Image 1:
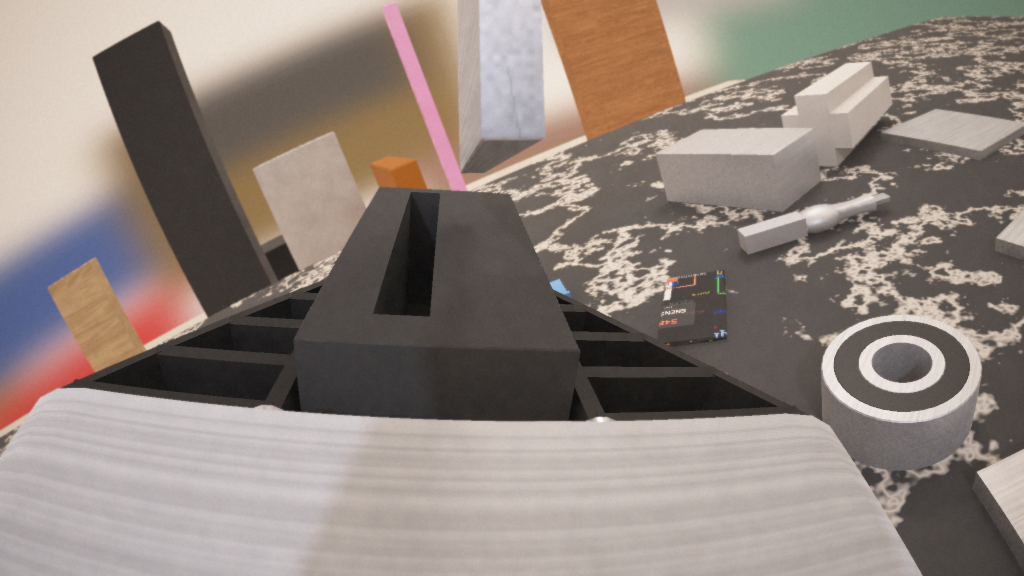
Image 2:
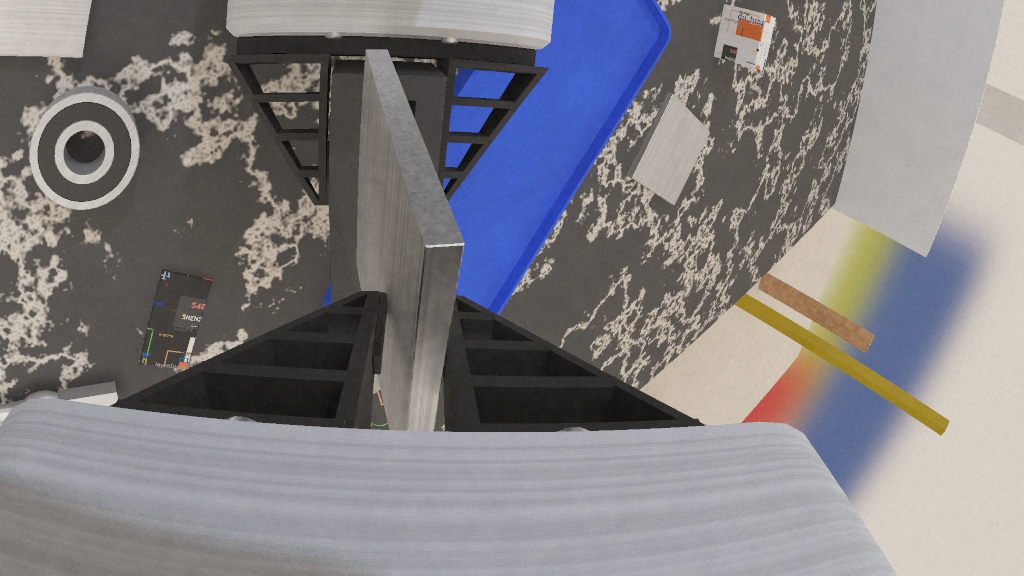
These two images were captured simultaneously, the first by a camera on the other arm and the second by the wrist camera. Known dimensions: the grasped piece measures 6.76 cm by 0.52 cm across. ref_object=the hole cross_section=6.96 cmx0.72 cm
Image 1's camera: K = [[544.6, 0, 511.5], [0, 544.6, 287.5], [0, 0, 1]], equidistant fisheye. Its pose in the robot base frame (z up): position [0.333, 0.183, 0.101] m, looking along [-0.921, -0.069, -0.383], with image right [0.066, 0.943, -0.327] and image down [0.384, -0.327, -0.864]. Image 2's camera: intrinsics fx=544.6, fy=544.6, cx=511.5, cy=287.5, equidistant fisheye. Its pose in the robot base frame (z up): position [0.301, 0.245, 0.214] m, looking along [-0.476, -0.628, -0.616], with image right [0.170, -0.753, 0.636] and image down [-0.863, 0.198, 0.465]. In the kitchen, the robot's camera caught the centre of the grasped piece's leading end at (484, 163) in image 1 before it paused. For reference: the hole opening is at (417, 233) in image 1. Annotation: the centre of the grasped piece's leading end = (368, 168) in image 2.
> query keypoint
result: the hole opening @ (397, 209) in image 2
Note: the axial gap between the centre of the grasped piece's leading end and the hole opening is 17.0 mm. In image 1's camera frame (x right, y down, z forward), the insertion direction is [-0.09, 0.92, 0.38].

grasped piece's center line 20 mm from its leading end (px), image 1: (481, 30)
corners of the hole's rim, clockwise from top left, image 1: (410, 191), (440, 193), (430, 316), (372, 313)
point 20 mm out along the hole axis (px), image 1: (422, 125)
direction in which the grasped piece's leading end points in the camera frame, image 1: [0.02, 0.98, 0.17]
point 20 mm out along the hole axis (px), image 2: (402, 236)
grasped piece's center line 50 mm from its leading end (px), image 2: (398, 298)
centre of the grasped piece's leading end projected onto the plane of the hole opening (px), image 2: (366, 150)
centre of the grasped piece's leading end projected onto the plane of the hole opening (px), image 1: (475, 273)

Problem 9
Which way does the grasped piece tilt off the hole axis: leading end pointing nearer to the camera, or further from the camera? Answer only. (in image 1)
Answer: nearer

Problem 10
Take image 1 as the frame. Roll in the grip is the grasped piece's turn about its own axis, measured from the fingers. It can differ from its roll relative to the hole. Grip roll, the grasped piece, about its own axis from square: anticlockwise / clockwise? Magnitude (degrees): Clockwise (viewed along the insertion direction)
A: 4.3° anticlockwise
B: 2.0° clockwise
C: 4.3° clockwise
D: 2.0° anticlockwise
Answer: B

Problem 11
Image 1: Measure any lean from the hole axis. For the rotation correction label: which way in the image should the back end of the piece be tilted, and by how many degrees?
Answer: Right, 5.3°

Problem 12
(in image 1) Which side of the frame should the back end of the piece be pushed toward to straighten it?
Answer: Right

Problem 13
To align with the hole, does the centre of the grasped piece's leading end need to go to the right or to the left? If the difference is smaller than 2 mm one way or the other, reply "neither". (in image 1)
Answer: left

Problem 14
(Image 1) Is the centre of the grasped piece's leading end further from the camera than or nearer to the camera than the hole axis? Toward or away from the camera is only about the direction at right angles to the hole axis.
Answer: nearer

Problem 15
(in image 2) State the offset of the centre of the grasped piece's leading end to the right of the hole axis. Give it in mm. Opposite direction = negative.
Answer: -6.4

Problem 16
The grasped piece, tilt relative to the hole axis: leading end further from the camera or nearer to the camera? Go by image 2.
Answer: nearer
